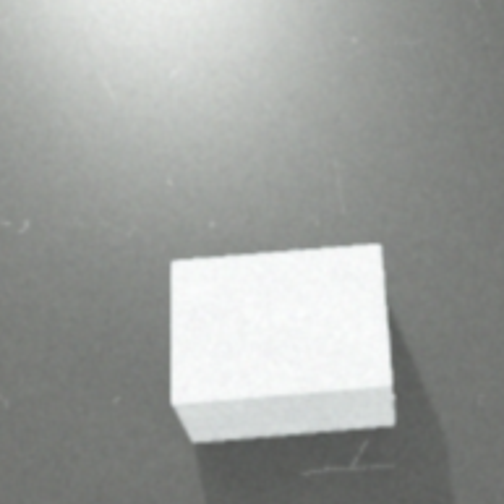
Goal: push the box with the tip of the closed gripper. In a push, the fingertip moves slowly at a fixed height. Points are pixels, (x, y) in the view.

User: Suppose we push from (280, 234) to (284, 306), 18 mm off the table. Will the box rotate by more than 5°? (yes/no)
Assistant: no
